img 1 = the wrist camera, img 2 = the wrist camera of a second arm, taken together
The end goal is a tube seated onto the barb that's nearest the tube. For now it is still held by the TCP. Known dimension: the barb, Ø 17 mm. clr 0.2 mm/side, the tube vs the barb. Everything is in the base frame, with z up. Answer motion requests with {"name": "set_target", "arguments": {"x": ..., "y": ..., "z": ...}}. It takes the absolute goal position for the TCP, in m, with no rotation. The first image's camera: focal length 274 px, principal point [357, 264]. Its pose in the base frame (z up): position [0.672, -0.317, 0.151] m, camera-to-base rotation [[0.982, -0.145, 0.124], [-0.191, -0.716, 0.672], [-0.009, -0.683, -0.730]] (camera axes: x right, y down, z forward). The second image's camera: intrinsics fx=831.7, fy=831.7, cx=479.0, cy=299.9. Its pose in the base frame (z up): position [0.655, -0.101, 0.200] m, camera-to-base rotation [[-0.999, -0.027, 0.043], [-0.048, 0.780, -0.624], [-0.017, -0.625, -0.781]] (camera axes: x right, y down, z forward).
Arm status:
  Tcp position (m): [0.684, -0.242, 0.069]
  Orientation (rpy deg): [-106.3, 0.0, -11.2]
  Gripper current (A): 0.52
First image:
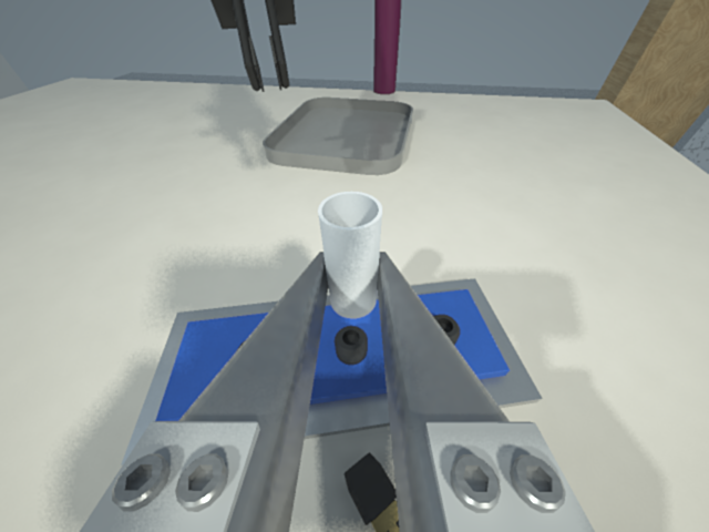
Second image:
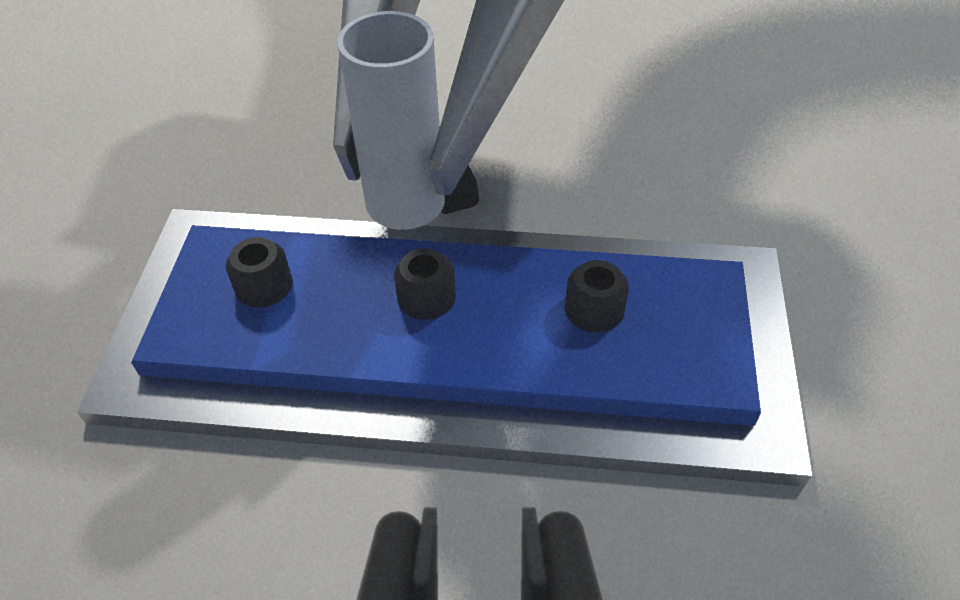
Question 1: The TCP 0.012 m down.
{"name": "set_target", "arguments": {"x": 0.684, "y": -0.242, "z": 0.057}}
